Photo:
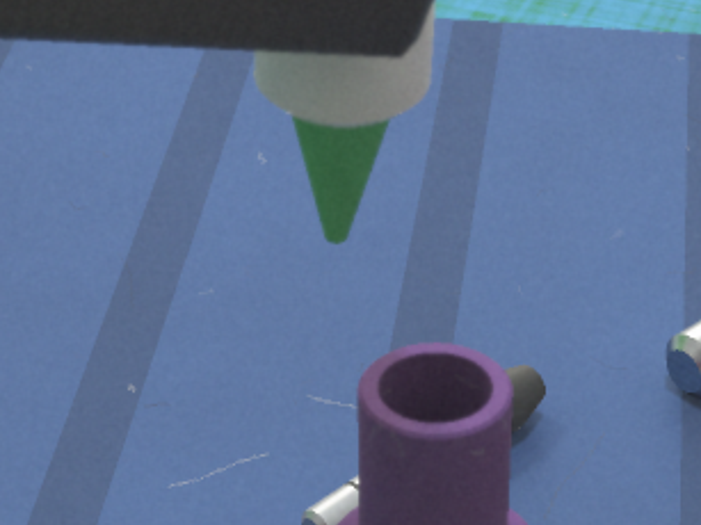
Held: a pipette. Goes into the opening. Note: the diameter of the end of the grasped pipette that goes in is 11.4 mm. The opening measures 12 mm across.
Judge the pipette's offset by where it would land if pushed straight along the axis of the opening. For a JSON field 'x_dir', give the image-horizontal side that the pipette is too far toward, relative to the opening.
left

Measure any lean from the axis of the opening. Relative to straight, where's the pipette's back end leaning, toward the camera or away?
It's leaning toward the camera.

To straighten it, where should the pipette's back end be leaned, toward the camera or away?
It should be leaned away from the camera.

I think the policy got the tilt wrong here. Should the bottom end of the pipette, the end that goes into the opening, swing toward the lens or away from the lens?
toward

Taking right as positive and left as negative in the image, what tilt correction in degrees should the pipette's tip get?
2°

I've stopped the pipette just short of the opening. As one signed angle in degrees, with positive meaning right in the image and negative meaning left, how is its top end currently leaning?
2°

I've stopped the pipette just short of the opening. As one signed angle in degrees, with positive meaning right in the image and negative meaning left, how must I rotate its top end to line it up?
-2°

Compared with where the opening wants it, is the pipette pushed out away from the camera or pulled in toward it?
Pushed out

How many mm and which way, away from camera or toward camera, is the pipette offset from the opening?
3.6 mm away from the camera.
